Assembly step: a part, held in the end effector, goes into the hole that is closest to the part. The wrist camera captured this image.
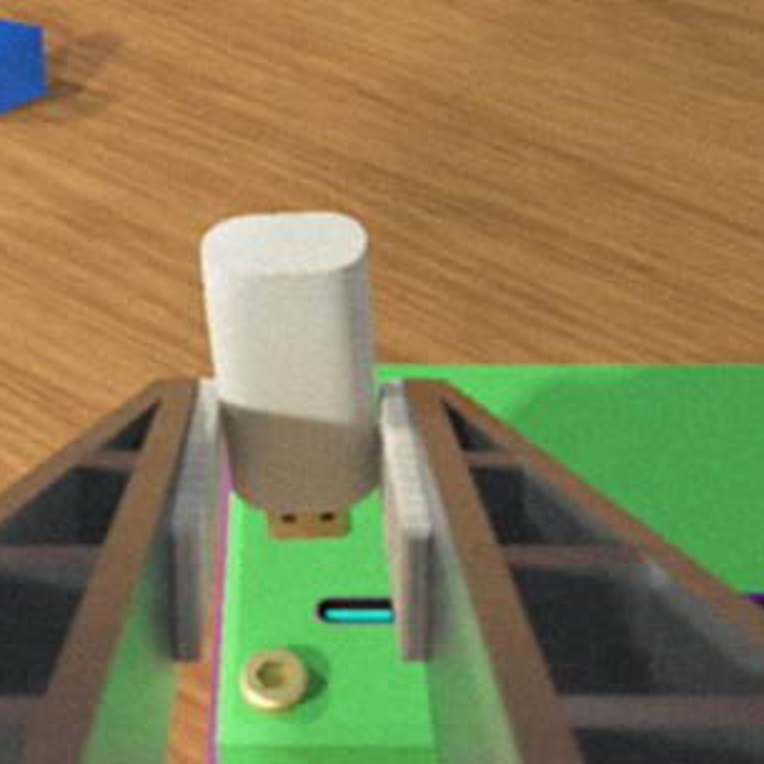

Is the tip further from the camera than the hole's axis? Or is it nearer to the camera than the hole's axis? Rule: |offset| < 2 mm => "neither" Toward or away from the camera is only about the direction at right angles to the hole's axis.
neither
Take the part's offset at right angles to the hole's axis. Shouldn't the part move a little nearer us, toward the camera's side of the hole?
Yes
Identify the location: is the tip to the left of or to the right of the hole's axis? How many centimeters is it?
0.5 cm left
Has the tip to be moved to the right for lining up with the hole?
yes
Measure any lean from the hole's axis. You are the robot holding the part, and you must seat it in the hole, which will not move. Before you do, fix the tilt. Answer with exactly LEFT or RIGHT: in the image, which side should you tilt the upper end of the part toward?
RIGHT
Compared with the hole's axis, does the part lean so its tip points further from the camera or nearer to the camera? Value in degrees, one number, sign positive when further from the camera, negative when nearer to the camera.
-6.0
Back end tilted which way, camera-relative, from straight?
Away from the camera.
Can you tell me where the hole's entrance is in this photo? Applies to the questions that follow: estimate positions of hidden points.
x=358, y=610
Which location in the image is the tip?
x=310, y=531
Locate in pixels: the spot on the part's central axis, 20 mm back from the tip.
x=296, y=378
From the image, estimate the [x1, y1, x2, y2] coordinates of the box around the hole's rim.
[316, 598, 401, 622]
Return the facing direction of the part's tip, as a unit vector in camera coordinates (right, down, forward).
[0.07, 0.79, 0.61]
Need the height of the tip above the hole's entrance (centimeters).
1.2
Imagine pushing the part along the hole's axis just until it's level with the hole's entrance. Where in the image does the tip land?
x=311, y=603
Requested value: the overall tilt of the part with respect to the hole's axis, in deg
6.8
